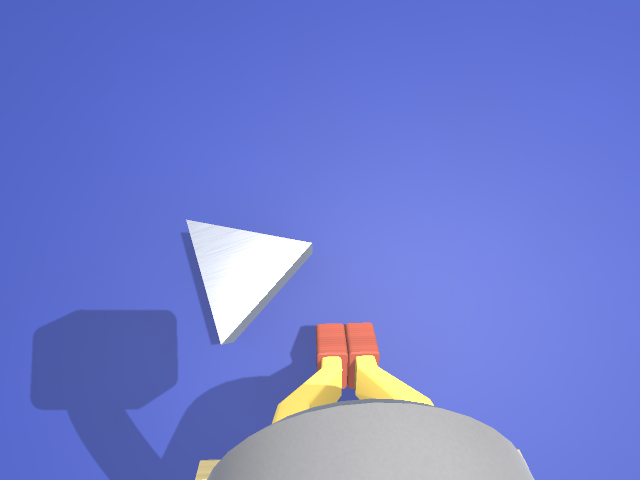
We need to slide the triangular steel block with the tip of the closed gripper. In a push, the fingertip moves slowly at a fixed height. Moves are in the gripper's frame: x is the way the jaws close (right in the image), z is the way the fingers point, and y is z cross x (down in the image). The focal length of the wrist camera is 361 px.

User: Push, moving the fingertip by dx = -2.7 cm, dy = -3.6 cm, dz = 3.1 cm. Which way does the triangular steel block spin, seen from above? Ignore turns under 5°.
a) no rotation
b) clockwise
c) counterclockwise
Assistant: c

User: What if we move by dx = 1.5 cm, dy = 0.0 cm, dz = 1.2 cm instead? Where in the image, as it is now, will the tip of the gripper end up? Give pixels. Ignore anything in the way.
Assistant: (374, 320)

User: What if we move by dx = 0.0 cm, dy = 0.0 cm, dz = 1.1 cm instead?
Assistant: (341, 322)

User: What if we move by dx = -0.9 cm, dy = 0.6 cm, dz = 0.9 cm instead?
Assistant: (320, 336)

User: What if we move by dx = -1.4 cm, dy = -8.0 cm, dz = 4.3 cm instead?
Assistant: (305, 121)
